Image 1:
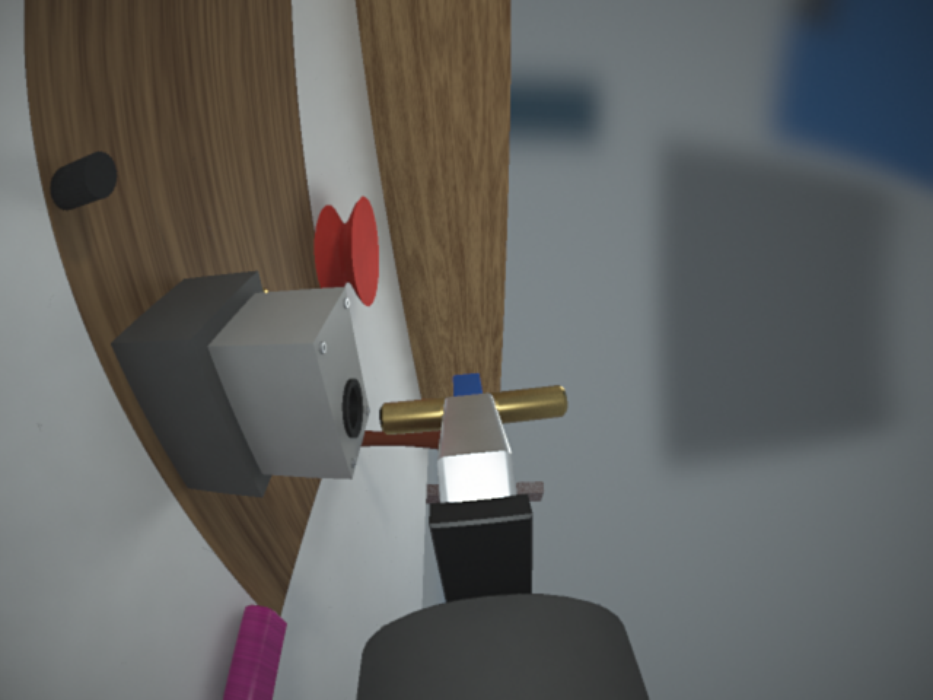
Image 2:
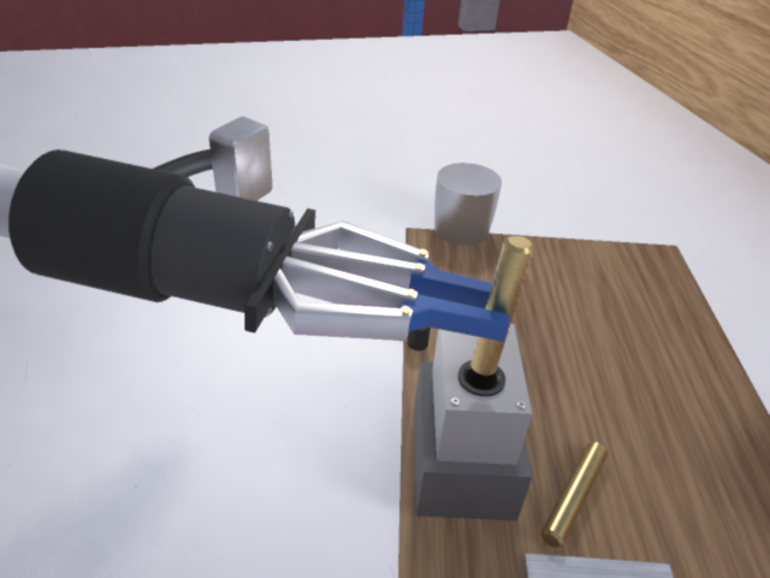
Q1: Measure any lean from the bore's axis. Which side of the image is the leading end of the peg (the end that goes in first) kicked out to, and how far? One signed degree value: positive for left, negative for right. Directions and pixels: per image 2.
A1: 3°
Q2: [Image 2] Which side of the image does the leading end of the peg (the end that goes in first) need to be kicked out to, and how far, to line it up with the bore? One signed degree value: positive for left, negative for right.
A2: -3°
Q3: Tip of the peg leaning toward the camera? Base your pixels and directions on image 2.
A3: Yes
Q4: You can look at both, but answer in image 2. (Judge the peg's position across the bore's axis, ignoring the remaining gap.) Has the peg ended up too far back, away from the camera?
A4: No
